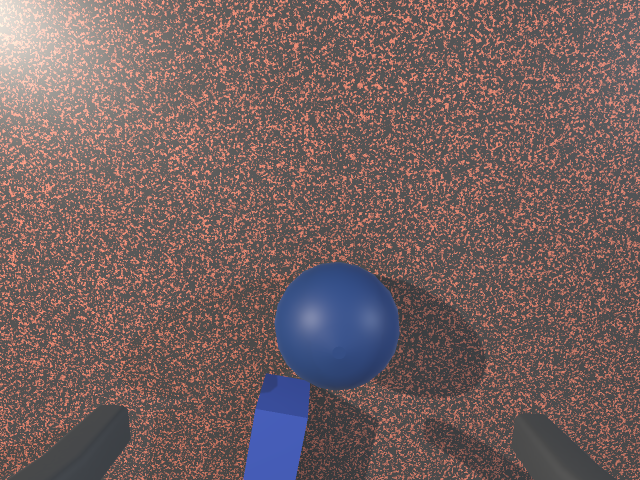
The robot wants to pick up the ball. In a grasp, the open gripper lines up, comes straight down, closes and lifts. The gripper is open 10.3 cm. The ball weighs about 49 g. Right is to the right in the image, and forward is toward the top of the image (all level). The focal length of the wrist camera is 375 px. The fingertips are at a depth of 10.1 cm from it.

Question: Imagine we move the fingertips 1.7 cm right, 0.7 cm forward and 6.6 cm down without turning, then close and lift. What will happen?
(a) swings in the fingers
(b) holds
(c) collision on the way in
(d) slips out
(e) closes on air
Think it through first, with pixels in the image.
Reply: Open fingertips: (243, 311) and (478, 316)
Their height above the table: 2.6 cm
Way in: clear.
The fingers overlap it by 2.8 cm from their tips.
Width at the pads: 5.3 cm
Once gripped, the pads press on it about 10° from head-on.
Weight: about 49 g
Center of mass: (336, 323), 0.5 cm horizontally from the middle of where it's gripped
The pads can hold that.
Answer: b

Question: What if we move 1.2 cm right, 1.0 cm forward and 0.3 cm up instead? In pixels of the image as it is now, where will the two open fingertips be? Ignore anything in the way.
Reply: (166, 398) and (570, 406)

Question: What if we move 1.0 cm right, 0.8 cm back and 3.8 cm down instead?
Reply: (209, 377) and (487, 382)
